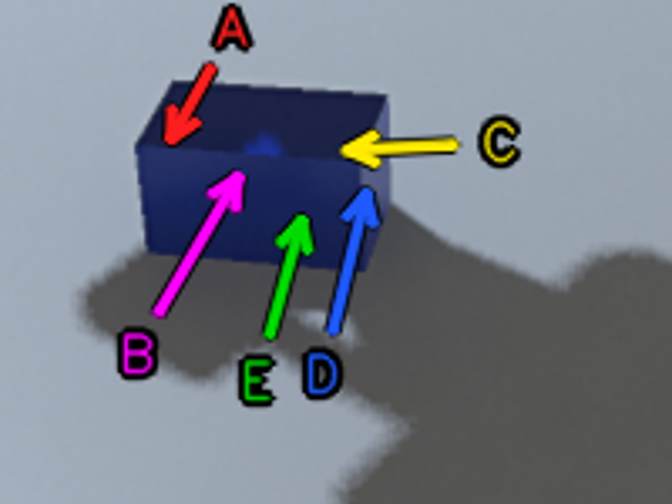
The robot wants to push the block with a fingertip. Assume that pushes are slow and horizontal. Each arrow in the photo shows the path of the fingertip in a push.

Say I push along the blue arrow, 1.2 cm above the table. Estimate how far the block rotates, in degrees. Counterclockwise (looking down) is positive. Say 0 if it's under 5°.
39
